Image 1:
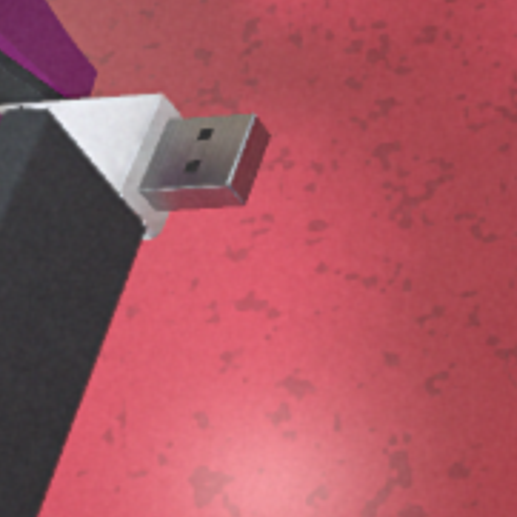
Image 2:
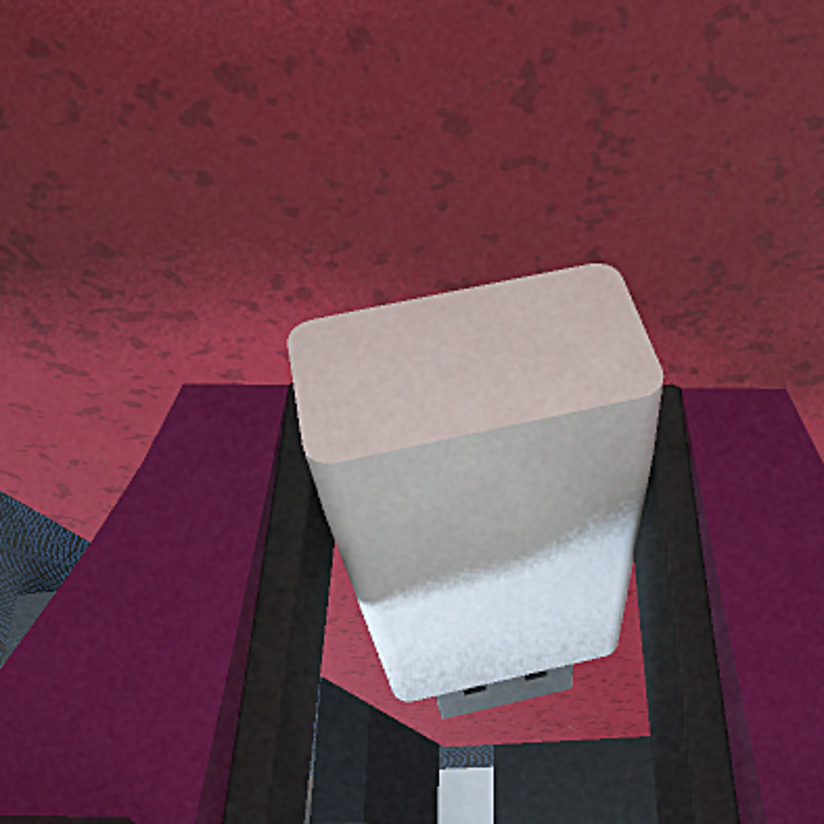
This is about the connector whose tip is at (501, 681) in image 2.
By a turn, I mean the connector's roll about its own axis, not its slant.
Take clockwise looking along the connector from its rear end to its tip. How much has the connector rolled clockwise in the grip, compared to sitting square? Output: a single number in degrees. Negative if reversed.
-13
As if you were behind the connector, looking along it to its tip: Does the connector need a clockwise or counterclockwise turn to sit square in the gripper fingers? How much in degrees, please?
Clockwise, 13 deg
